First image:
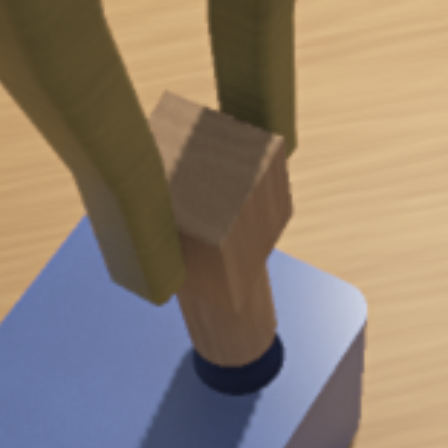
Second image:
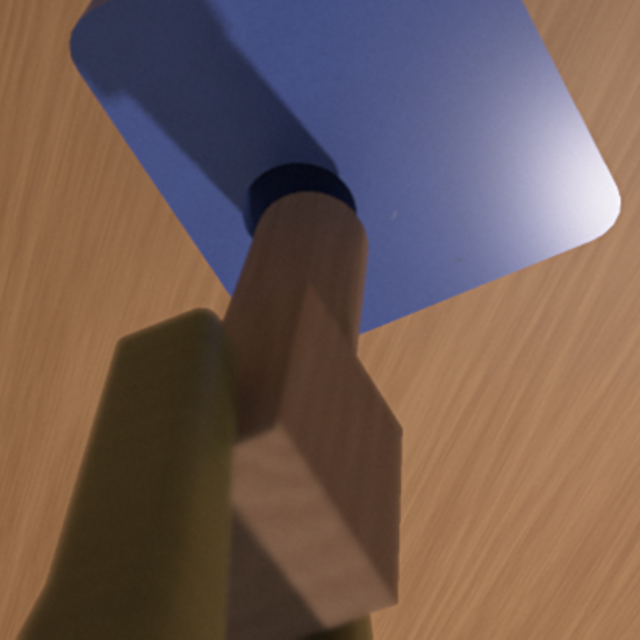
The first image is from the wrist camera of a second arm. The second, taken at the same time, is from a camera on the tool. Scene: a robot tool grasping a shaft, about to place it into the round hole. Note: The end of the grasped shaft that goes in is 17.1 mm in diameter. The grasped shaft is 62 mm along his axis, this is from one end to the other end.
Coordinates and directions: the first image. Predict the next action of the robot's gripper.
Tilt the shaft's back end 4° to the right and 8° away from the viewer, pivoting on its tip. Move the shaft 0.6 mm to the right and 1.9 mm toward the viewer. Then slide it straight in.
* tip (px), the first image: [232, 324]
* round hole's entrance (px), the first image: [238, 354]
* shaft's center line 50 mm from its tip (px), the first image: [201, 203]
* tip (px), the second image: [311, 244]
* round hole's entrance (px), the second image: [299, 213]
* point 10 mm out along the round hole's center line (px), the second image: [297, 248]
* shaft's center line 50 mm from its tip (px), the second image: [259, 465]
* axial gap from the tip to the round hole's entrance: 8.3 mm
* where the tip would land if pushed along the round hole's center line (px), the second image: [311, 215]
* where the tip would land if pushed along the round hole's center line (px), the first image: [234, 346]
